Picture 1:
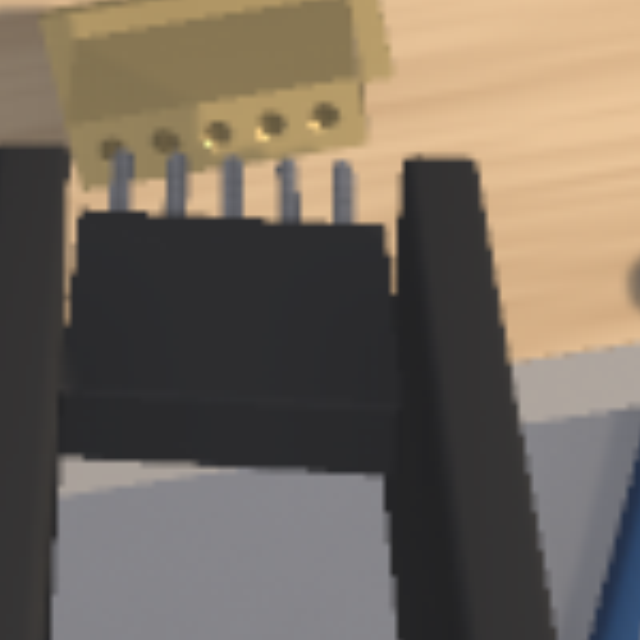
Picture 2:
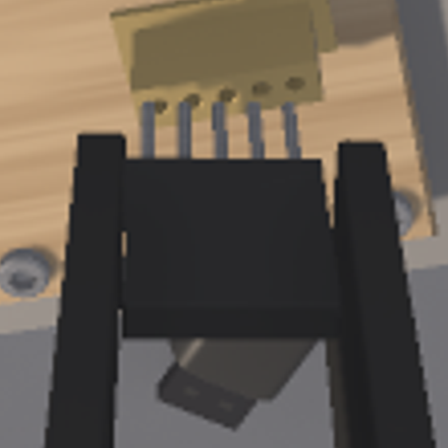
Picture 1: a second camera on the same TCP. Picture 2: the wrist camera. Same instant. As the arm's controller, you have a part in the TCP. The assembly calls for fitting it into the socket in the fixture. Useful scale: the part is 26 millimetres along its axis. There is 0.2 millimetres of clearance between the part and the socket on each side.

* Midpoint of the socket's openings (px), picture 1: [217, 135]
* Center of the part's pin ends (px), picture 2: [218, 106]

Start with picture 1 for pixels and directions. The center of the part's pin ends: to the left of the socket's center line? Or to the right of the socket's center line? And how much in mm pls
1.0 mm right

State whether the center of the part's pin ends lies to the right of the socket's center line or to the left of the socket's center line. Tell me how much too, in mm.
1.0 mm right
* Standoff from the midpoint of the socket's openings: 2.2 mm
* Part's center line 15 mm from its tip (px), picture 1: [229, 311]

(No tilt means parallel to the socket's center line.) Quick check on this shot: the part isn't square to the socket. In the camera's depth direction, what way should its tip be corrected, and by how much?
Toward the camera, 3°

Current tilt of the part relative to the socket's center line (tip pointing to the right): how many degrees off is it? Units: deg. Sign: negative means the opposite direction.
1
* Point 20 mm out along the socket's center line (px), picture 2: [233, 247]
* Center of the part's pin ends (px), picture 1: [232, 164]
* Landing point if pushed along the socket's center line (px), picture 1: [232, 143]
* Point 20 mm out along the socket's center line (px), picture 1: [218, 347]
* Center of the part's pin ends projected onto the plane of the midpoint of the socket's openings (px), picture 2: [218, 91]
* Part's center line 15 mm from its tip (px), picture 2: [225, 225]

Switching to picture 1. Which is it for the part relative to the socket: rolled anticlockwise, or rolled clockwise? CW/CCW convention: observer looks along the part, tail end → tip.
Clockwise

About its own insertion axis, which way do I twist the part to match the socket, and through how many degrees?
Counterclockwise, through 13 degrees.
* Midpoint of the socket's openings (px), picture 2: [227, 96]

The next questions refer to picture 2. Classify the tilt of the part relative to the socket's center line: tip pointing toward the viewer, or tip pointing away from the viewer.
Toward

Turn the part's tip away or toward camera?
away
